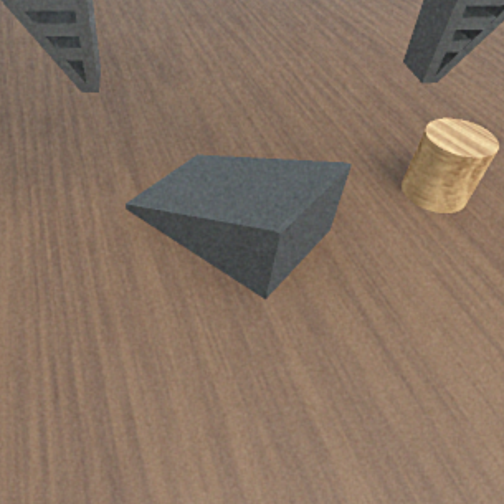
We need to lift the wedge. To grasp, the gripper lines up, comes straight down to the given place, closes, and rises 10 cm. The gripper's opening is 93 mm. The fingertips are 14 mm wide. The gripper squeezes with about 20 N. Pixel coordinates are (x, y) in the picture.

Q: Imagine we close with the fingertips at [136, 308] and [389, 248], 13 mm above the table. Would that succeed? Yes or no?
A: No
